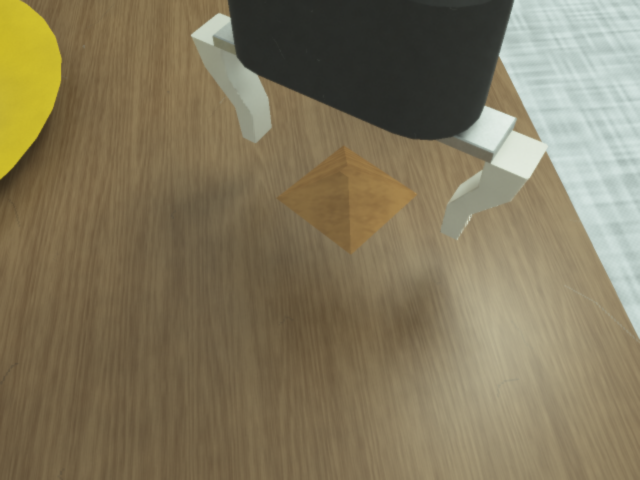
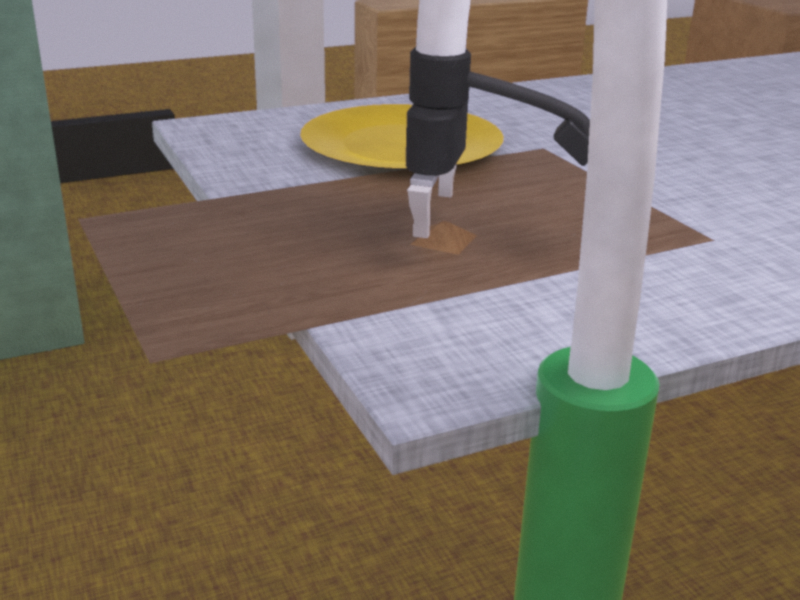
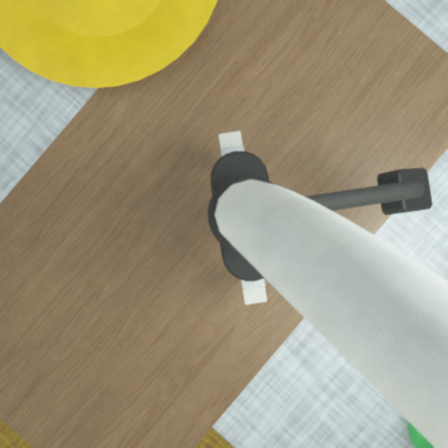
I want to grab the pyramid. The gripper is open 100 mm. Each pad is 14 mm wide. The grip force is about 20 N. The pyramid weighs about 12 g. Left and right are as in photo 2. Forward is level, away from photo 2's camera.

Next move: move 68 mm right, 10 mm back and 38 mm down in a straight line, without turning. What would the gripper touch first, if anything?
The table
